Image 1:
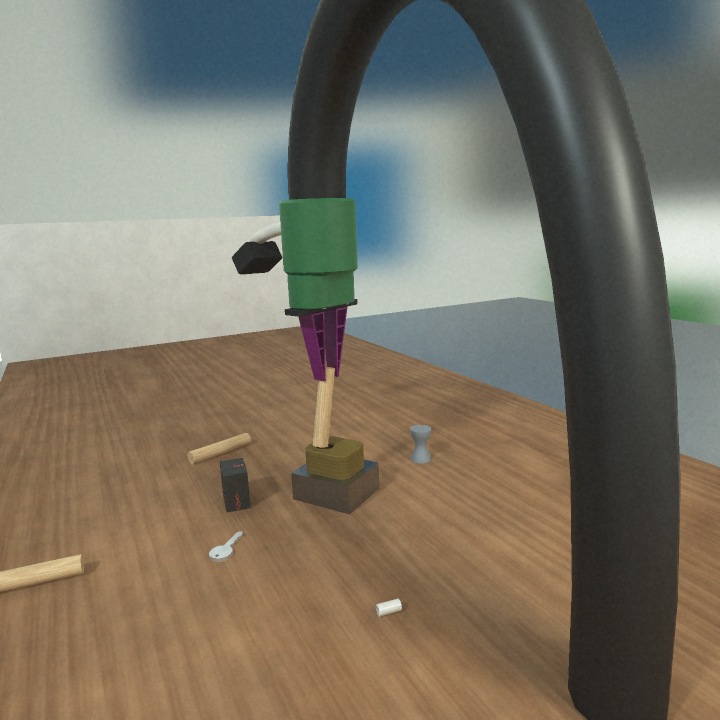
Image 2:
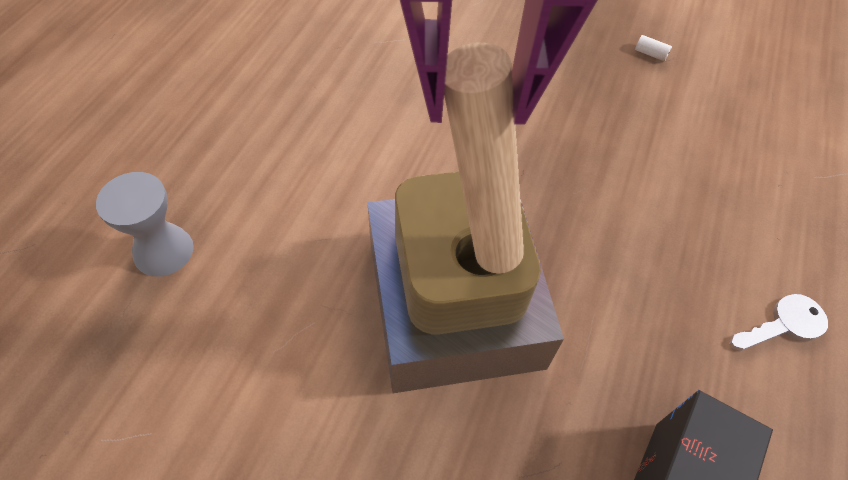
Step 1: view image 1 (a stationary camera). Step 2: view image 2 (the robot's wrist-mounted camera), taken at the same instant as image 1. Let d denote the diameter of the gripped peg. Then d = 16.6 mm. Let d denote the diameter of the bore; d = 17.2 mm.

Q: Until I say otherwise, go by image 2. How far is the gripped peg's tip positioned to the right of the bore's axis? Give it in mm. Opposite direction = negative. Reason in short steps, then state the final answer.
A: Tip at (499, 252), bore at (480, 250)
Gap along the axis ≈ 1.8 mm
Pushed straight in, it lands at (498, 255)
Its miss has a component of 18.7 px to the right
Scale that way ≈ 2.88 px/mm
Offset = 18.7 / 2.88 = 6.5 mm
Final answer: 6.5
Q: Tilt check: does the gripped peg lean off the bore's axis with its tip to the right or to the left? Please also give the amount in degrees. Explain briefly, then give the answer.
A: Tip at (499, 252)
50 mm back along its center line: (487, 160)
If it were straight, that would be at (523, 158)
The difference has a component of 34.9 px to the left
At about 3.61 px/mm, that's 34.9 / 3.61 = 9.7 mm
Its upper end leans asin(9.7 / 50) = 11° that way, so its tip points to the right
Final answer: 11 degrees right
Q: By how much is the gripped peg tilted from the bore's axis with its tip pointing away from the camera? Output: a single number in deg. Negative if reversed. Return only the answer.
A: 3
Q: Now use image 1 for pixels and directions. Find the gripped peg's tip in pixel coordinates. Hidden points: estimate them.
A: (320, 445)
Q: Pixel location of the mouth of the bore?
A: (325, 445)
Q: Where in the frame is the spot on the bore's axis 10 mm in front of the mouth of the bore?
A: (325, 436)
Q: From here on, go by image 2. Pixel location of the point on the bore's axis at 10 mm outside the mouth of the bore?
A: (483, 235)
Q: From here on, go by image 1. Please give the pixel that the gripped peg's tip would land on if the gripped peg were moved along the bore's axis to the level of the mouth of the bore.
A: (320, 446)
